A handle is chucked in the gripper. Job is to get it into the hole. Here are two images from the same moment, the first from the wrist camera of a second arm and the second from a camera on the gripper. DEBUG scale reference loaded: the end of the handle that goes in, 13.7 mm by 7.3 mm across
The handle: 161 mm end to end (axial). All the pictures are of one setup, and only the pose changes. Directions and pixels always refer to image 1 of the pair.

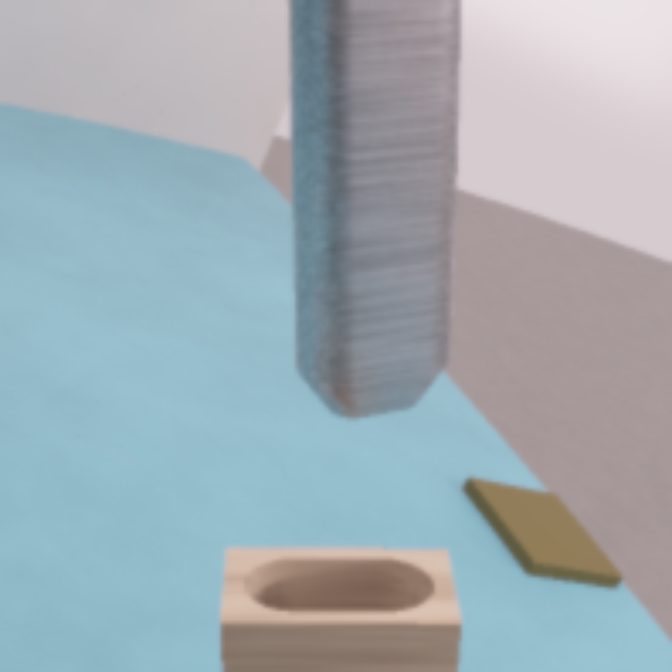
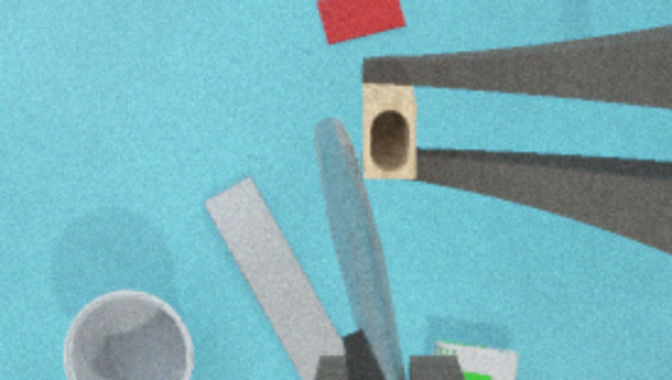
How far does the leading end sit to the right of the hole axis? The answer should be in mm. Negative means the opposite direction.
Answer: 2.5

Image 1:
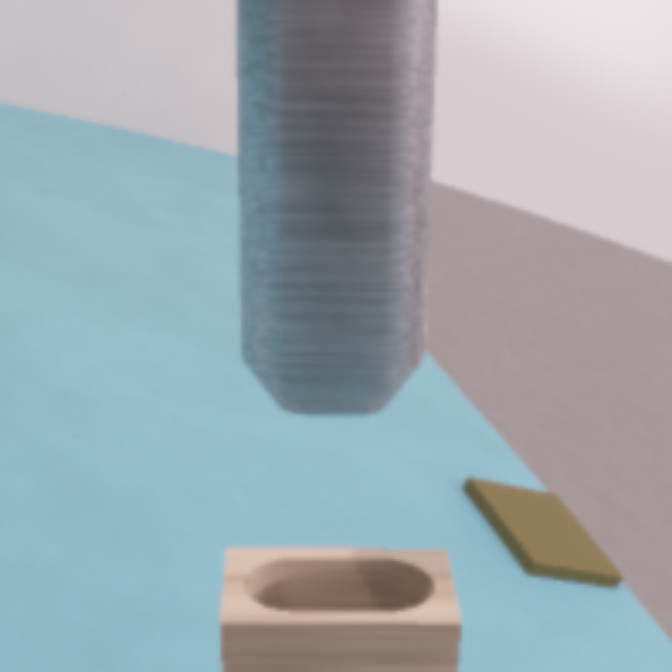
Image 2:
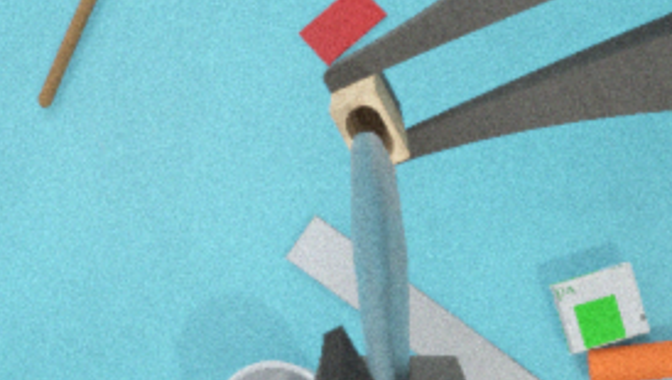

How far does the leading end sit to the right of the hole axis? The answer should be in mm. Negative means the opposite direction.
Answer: -0.8

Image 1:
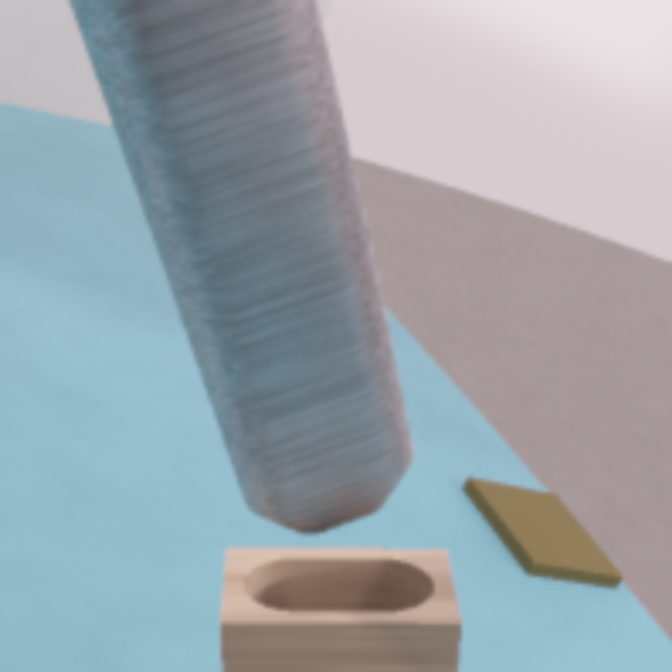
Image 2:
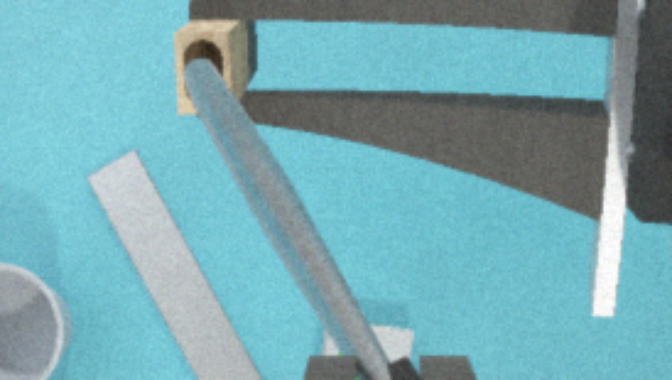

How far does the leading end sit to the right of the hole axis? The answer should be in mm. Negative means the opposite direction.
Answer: -0.3
